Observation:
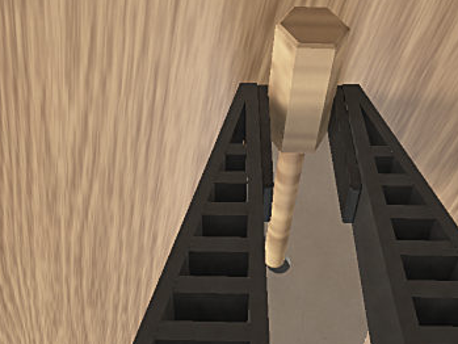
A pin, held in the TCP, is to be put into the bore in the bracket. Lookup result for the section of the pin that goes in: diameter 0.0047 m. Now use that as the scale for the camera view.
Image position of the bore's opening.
(278, 262)
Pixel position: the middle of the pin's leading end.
(274, 258)
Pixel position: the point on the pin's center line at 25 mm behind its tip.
(285, 193)
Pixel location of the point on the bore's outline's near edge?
(277, 273)
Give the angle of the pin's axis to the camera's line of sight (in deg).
30
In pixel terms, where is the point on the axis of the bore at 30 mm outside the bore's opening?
(283, 182)
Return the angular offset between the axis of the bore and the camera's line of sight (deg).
31
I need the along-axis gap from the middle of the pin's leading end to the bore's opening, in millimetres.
5.3
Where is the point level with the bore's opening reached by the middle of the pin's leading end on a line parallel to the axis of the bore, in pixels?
(273, 271)
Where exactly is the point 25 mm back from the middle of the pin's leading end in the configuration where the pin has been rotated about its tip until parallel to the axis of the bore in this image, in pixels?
(278, 190)
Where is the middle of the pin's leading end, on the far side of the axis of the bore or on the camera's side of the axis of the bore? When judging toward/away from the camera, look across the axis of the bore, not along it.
camera's side
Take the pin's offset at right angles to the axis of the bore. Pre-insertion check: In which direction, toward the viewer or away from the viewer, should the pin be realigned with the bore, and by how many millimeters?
Away from the viewer, 2.3 mm
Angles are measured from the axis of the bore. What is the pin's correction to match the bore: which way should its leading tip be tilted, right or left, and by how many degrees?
Right, 3 degrees
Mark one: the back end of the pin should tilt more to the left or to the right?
left
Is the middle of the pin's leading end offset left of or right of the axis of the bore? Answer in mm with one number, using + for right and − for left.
-1.0
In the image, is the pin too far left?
Yes
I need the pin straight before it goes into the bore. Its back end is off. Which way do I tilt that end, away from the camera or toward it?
Away from the camera.
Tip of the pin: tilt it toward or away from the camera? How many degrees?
Toward, 2°
